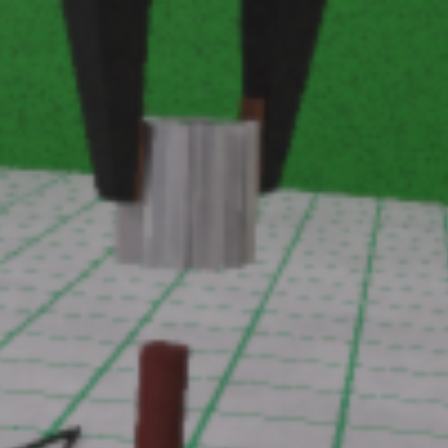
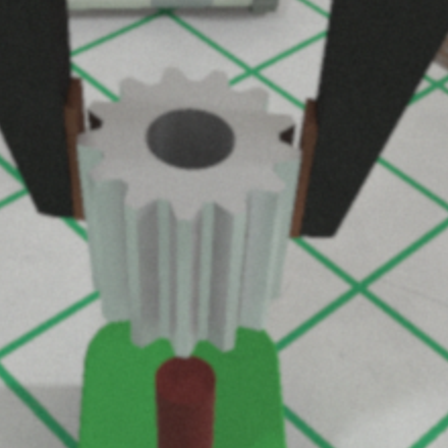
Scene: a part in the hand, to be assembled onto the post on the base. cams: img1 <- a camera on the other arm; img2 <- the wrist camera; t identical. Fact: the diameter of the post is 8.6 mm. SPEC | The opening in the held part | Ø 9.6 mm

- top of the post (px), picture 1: (165, 346)
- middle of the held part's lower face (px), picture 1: (184, 260)
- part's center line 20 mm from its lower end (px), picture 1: (188, 142)
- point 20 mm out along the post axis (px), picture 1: (172, 233)
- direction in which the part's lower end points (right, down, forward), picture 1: [-0.01, 0.97, 0.26]
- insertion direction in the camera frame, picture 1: [-0.04, 0.96, 0.29]
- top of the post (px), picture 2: (185, 379)
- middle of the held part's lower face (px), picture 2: (187, 280)
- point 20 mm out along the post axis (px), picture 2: (185, 282)
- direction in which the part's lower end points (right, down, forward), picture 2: [-0.09, 0.57, 0.82]
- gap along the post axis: 16.0 mm
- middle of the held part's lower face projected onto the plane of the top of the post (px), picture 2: (187, 356)
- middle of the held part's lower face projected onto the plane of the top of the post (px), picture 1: (178, 351)

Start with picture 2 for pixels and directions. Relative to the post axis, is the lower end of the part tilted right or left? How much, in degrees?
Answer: left, 1°

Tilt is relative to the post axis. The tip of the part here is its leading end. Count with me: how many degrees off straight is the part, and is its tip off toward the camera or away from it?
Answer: 2 degrees, away from the camera.

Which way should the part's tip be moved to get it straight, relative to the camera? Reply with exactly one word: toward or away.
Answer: toward

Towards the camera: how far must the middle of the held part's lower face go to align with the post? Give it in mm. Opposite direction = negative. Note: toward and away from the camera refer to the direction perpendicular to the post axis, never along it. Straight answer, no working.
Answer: 4.0

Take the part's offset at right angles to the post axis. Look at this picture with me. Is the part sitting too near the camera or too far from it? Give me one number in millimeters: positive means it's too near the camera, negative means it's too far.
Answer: -4.0 mm
